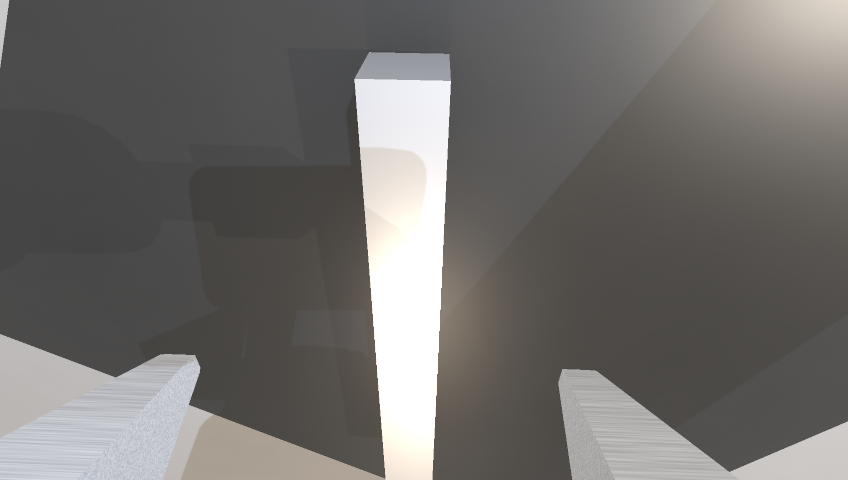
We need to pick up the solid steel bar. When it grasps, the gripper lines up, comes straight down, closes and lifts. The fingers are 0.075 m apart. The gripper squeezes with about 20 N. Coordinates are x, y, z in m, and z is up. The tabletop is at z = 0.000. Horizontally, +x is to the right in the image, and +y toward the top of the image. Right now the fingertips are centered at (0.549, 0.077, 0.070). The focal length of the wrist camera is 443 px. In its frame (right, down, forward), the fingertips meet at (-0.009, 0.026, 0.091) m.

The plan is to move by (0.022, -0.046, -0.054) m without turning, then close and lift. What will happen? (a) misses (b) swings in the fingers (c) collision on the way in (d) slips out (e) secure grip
e

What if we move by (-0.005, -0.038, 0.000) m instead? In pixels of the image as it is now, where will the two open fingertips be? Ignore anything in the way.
(224, 457) and (515, 469)

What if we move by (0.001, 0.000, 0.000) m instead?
(202, 362) and (565, 375)

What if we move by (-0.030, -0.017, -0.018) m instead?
(134, 346) and (418, 357)

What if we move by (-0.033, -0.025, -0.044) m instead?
(179, 299) and (411, 308)

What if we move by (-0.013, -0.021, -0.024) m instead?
(214, 339) and (482, 349)

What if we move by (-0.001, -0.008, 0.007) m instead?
(188, 413) and (554, 428)

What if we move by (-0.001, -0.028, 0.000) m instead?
(230, 436) and (537, 449)

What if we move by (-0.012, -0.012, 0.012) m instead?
(132, 448) and (504, 463)
